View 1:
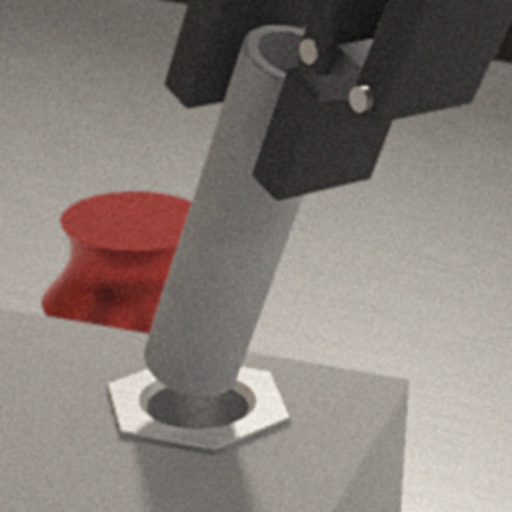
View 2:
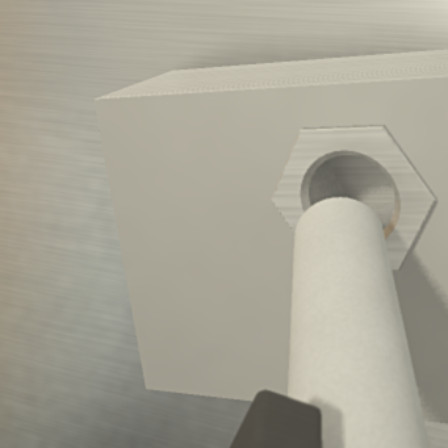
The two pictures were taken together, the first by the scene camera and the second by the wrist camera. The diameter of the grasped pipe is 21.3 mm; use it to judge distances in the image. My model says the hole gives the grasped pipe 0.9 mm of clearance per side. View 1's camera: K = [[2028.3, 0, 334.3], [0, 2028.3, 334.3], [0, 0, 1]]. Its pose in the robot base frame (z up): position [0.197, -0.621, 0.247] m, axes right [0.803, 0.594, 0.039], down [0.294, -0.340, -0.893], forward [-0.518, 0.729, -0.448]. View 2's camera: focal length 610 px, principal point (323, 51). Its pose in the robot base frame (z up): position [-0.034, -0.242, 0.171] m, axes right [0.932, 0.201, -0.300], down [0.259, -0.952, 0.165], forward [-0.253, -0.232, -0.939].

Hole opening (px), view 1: (197, 399)
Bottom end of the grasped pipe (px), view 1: (191, 363)
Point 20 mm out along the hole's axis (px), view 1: (198, 319)
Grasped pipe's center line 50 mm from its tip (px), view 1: (252, 184)
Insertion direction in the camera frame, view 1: [-0.04, 0.89, 0.45]
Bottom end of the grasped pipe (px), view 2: (339, 237)
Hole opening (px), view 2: (349, 200)
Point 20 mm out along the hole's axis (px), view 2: (325, 235)
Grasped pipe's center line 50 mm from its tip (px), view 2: (353, 411)
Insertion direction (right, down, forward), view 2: [0.30, -0.17, 0.94]
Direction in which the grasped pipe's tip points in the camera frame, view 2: [-0.02, -0.26, 0.97]
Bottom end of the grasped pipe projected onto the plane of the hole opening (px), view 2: (351, 217)
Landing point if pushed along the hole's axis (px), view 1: (190, 409)
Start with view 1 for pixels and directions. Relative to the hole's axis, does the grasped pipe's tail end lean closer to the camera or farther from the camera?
Closer
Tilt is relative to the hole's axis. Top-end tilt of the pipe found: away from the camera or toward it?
The top end is tilted 13.4° toward the camera.
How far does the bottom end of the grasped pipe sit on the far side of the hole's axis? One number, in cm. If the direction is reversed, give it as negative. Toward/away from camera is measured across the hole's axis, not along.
-0.43
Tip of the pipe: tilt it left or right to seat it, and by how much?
Right by 14.2°
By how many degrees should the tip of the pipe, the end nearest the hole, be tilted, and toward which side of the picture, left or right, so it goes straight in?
14.2° to the right
